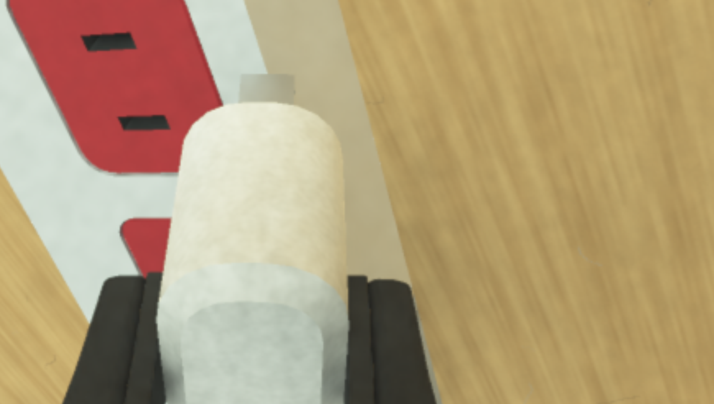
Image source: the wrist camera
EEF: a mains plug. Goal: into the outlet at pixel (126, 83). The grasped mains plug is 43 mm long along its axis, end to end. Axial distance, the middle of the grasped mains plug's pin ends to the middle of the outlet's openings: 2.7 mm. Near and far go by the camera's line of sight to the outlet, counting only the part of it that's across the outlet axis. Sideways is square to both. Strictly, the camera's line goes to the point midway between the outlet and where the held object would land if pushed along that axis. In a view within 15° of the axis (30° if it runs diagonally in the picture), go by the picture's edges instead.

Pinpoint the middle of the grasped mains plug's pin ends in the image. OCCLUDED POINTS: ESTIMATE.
(268, 121)
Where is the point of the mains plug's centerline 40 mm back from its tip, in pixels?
(254, 374)
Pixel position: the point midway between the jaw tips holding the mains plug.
(258, 301)
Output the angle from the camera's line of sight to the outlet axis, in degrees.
45°
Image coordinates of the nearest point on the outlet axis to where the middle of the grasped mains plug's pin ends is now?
(118, 96)
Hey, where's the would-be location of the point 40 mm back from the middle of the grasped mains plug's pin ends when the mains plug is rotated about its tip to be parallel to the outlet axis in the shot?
(142, 378)
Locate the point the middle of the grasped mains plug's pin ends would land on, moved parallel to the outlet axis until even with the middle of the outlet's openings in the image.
(274, 107)
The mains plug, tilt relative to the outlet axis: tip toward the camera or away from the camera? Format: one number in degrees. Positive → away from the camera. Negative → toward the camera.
11
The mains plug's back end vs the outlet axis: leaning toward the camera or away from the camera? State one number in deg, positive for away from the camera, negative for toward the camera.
-11
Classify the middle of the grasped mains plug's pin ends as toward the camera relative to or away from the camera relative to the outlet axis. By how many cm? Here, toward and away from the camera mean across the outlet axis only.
Toward, 1.0 cm
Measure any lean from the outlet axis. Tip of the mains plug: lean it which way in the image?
Right
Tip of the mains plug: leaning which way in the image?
Left
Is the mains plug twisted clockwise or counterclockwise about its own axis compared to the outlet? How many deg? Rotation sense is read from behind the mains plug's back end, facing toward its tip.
Clockwise, 15°
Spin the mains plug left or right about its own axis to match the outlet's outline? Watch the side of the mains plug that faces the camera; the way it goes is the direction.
Left
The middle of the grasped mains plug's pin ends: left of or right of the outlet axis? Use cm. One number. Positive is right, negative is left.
1.8
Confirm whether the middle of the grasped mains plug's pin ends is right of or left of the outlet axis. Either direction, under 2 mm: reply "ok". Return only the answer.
Right
